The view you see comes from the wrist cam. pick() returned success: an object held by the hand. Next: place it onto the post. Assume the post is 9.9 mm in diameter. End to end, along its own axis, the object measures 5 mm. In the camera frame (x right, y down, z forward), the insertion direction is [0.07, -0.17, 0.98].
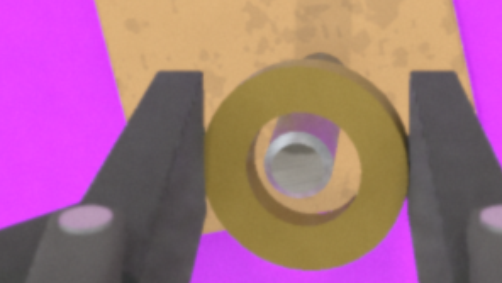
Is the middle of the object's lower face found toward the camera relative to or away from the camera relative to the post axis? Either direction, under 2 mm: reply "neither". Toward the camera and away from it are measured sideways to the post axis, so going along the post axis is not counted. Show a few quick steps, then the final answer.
Leading end at [310, 158], post at [297, 168]
Gap along the axis ≈ 7.2 mm
Pushed straight on, it lands at [314, 140]
Its miss has a component of 31.3 px toward the camera
Scale that way ≈ 6.77 px/mm
Offset = 31.3 / 6.77 = 4.6 mm
Answer: toward
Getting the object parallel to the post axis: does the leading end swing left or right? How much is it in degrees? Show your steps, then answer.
Leading end at [310, 158]
10 mm back along its center line: [294, 182]
If it were straight, that would be at [303, 187]
The difference has a component of 9.9 px left
At about 7.98 px/mm, that's 9.9 / 7.98 = 1.2 mm
Its rear end leans asin(1.2 / 10) = 7° that way, so its leading end points right
Answer: left, 7 deg
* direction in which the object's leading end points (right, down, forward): [0.18, -0.12, 0.98]
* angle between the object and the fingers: 12 deg
